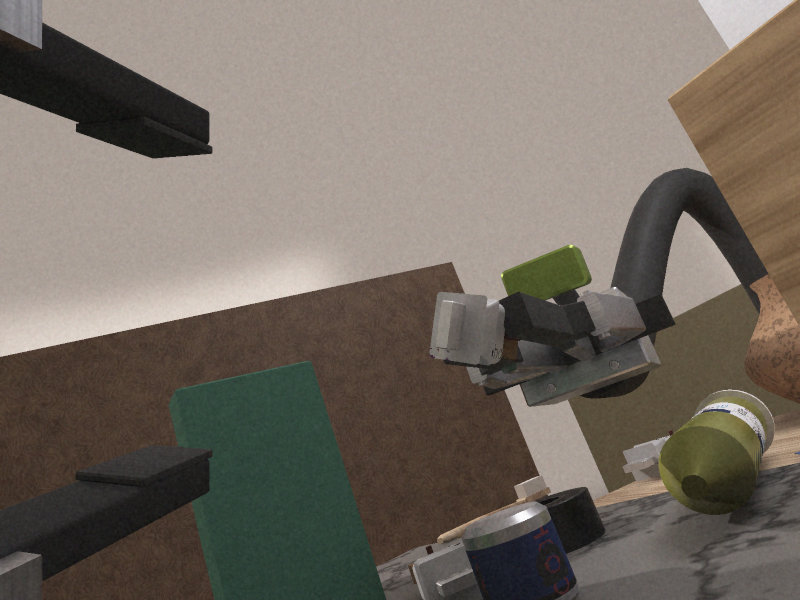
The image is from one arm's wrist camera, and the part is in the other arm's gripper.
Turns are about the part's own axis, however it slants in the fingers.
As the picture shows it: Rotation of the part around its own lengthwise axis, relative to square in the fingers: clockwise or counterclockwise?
Clockwise
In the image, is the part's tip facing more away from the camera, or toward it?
Toward
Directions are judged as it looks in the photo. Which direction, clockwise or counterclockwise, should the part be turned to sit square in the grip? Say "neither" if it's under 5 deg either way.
Counterclockwise
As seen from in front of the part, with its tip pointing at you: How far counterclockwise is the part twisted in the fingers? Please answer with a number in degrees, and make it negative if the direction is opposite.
-28.9
